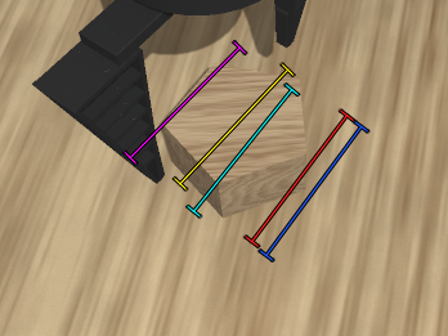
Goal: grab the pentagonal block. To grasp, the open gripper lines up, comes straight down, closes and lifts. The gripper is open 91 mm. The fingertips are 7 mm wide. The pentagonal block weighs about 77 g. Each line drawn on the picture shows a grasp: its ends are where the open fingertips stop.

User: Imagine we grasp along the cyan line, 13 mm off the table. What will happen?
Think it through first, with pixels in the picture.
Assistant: Open fingertips: [193, 211] and [291, 89]
Way in: clear.
The fingers overlap it by 21 mm from their tips.
Width at the pads: 70 mm
Once gripped, the pads press on it about 20° from head-on.
Weight: about 77 g
Center of mass: [241, 138], 3 mm horizontally from the middle of where it's gripped
The pads can hold that.
Answer: It's held firmly, and lifts cleanly.
